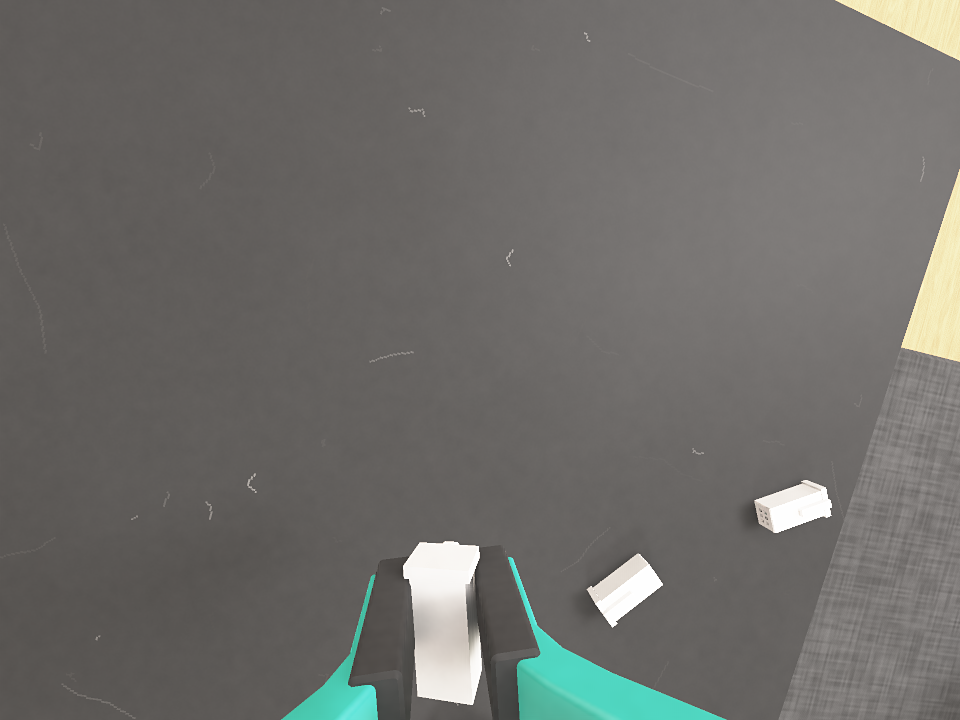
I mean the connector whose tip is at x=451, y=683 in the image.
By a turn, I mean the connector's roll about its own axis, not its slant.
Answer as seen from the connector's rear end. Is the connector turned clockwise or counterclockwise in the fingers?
Clockwise

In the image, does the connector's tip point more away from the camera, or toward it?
Away

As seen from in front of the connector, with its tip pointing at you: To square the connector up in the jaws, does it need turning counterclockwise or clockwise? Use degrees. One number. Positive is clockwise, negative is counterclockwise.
19.5

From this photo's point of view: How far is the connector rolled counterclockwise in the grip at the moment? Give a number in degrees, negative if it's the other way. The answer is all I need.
-19.5
